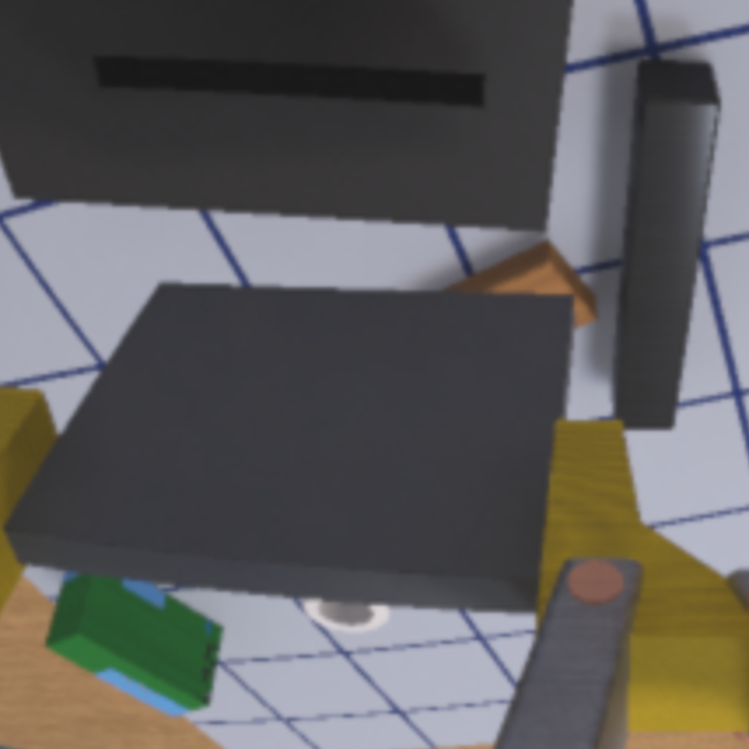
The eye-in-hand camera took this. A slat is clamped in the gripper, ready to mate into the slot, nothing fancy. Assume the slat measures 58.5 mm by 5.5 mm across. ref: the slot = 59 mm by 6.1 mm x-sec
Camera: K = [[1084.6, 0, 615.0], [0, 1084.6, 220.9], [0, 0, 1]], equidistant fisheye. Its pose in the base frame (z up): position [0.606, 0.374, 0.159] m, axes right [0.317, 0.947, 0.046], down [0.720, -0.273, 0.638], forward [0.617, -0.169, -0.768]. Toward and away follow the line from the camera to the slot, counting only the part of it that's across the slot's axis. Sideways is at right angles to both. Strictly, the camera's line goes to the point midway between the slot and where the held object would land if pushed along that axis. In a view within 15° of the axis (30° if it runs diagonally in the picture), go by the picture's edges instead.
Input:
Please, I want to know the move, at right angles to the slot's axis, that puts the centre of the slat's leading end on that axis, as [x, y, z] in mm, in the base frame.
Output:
[-18.8, -7.5, 1.7]
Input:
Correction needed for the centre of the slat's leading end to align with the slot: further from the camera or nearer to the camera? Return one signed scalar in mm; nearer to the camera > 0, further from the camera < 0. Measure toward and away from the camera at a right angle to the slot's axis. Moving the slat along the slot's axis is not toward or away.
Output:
10.2
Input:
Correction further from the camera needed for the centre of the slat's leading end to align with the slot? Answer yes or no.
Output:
no
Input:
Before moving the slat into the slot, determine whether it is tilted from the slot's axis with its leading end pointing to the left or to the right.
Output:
right
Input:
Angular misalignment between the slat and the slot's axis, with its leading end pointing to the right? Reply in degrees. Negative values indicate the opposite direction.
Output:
9
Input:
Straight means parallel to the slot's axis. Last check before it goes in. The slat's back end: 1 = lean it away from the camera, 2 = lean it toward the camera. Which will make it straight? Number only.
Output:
1
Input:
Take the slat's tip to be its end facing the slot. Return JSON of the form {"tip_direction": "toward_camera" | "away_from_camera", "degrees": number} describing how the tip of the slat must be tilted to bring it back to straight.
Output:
{"tip_direction": "toward_camera", "degrees": 16}
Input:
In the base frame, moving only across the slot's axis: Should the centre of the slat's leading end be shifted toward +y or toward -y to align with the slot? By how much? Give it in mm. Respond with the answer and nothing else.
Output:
-y, 7.5 mm
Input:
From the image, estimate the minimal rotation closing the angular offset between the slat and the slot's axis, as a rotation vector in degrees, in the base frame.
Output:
[3, 18, 1]
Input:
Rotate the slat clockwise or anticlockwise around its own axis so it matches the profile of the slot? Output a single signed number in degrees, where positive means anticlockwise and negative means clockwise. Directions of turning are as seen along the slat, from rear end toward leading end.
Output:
-6
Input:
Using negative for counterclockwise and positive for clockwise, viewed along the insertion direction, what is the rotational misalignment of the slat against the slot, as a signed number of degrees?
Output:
-6°
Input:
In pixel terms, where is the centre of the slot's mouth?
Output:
(282, 80)
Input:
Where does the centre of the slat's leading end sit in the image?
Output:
(359, 304)
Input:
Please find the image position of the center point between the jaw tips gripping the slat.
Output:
(290, 457)
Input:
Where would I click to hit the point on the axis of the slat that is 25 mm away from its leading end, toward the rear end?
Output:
(314, 421)
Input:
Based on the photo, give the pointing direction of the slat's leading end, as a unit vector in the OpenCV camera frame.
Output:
[0.02, -0.48, 0.88]
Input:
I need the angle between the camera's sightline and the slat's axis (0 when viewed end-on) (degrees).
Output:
36°
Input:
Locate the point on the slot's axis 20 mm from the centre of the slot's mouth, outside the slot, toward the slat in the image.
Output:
(254, 176)
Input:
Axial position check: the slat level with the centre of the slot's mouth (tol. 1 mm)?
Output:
no
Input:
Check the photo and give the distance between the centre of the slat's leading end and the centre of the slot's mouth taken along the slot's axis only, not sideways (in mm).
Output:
29.5 mm
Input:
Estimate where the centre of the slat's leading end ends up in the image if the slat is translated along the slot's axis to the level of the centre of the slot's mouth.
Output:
(384, 155)
